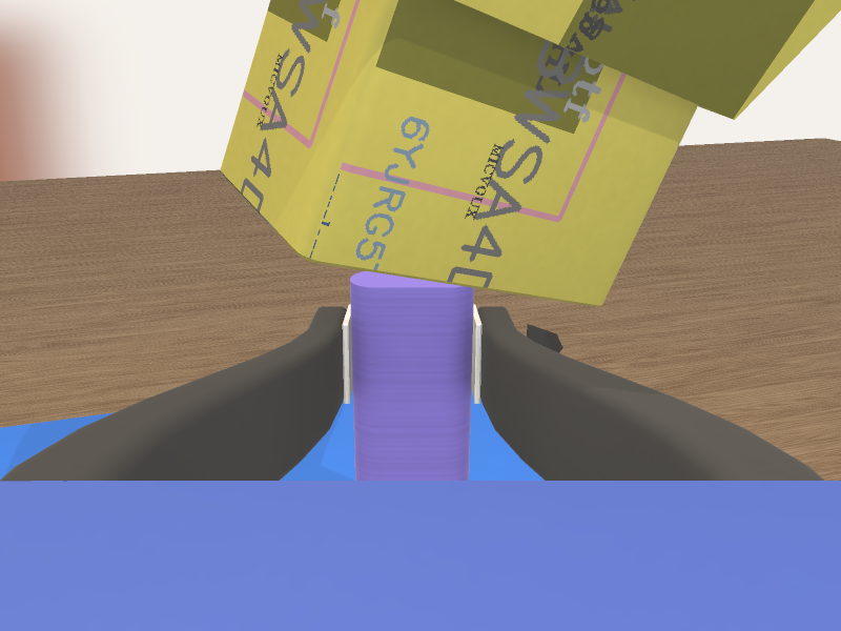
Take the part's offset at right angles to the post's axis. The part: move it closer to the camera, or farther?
Farther
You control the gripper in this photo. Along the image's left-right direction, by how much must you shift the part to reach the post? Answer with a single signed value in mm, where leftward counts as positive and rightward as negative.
+1 mm
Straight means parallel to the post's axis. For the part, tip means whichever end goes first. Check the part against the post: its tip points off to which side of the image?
Left
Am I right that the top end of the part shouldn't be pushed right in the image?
Yes
